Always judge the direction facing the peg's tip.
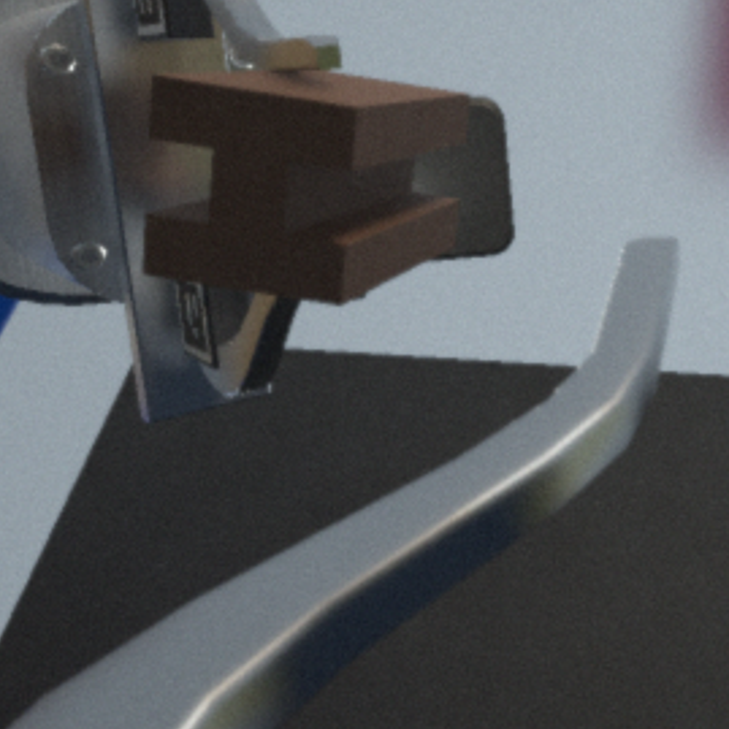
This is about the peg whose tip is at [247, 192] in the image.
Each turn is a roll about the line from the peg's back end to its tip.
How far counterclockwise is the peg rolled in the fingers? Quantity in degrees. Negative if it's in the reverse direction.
-11
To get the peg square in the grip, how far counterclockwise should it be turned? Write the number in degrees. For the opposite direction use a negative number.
+11
